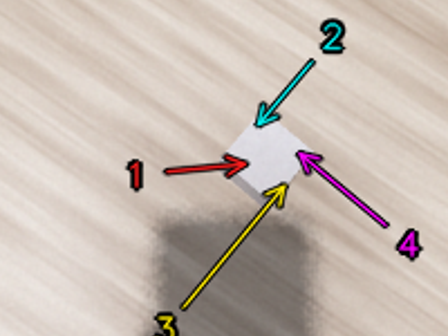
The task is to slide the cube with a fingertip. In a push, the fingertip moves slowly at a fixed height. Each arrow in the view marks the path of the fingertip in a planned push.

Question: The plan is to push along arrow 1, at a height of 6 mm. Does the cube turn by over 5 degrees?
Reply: No

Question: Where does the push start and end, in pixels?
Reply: From (166, 171) to (244, 164)
